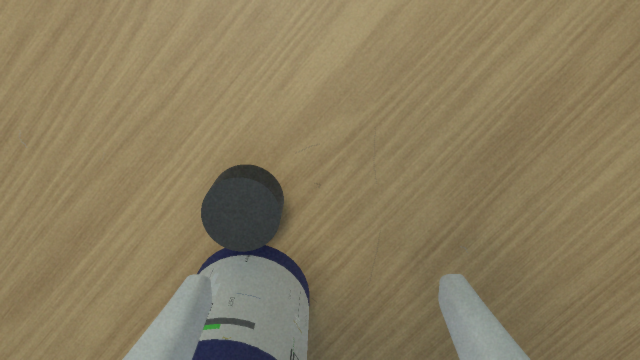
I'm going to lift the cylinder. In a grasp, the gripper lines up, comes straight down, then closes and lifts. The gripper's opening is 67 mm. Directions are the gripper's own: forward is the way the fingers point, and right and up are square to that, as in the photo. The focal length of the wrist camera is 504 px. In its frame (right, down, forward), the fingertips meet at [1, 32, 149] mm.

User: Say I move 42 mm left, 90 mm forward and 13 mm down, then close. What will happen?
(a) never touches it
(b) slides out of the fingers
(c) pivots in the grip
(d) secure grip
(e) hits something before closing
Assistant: a

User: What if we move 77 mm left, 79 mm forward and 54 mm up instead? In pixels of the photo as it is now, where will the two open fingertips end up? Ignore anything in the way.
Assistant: [55, 77] and [217, 76]

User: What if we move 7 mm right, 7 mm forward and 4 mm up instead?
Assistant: [239, 267] and [459, 266]

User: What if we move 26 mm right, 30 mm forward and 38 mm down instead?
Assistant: [304, 340] and [484, 340]

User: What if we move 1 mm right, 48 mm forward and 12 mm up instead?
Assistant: [238, 197] and [416, 196]
